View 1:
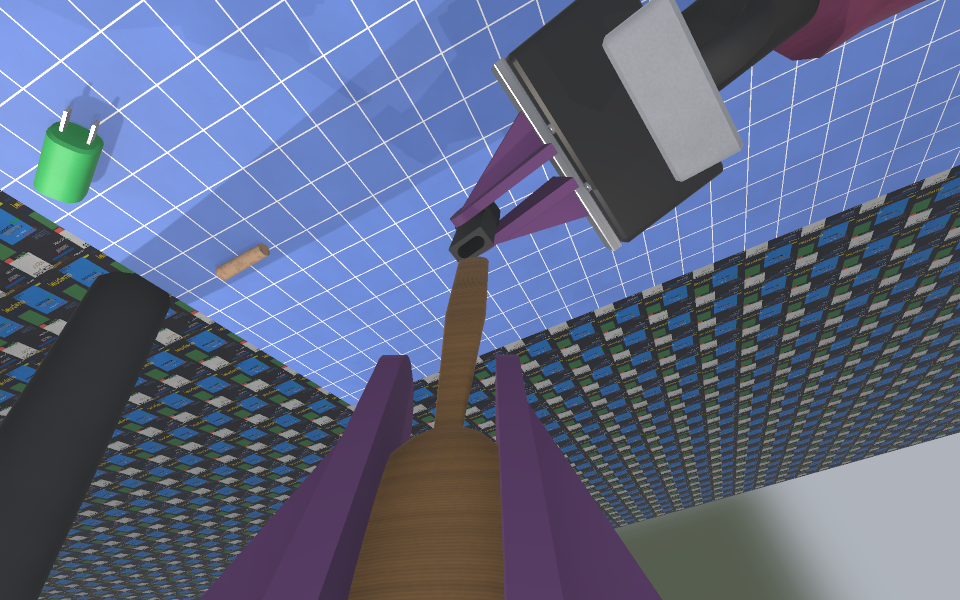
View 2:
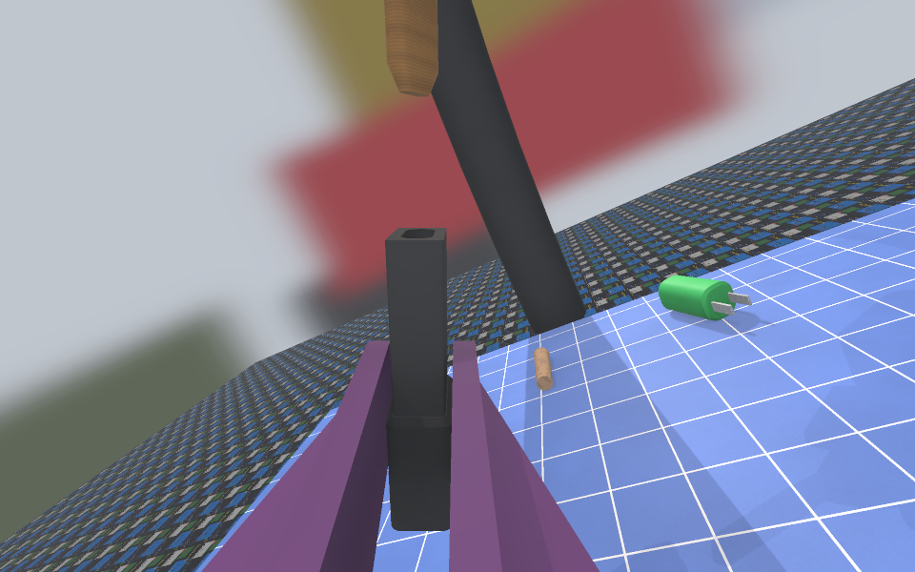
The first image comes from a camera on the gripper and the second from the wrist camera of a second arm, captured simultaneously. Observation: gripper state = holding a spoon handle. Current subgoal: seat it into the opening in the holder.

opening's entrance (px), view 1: [470, 247]
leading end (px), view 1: [473, 260]
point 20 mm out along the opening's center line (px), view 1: [466, 262]
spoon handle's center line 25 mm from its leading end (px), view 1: [470, 283]
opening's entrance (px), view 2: [418, 233]
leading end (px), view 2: [414, 94]
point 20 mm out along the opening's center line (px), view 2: [416, 127]
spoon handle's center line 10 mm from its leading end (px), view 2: [412, 29]
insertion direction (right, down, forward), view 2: [0.00, 0.97, 0.26]
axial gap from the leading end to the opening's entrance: 0.0250 m
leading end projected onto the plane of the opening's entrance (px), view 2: [418, 236]
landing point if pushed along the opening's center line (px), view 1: [478, 241]
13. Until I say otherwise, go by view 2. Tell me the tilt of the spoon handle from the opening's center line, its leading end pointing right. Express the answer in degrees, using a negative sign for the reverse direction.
0.2
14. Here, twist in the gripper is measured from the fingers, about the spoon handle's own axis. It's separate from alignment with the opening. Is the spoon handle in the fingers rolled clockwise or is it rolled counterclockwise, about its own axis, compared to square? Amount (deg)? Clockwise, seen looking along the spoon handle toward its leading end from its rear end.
6.7 deg counterclockwise
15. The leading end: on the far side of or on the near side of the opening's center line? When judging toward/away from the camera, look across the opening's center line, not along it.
near side
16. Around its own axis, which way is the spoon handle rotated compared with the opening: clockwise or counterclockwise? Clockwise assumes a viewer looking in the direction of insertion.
clockwise
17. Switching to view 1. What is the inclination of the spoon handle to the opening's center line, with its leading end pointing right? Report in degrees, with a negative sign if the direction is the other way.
-1.4
